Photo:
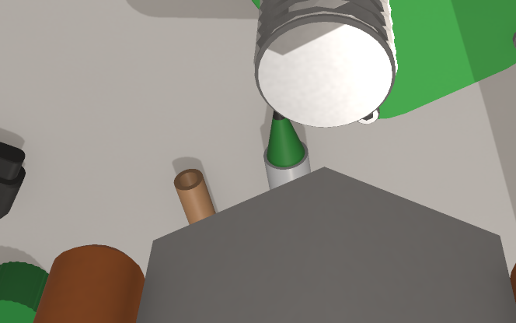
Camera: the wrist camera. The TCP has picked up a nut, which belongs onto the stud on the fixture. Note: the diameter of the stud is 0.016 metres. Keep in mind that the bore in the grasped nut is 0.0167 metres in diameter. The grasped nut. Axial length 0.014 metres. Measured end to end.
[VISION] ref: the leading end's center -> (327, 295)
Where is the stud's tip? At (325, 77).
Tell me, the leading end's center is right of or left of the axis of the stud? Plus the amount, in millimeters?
0.0 mm
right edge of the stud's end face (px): (391, 76)
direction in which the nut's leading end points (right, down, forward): [0.00, -0.63, 0.78]
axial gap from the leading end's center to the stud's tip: 28.2 mm
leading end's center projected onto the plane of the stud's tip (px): (325, 77)
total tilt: 0 degrees
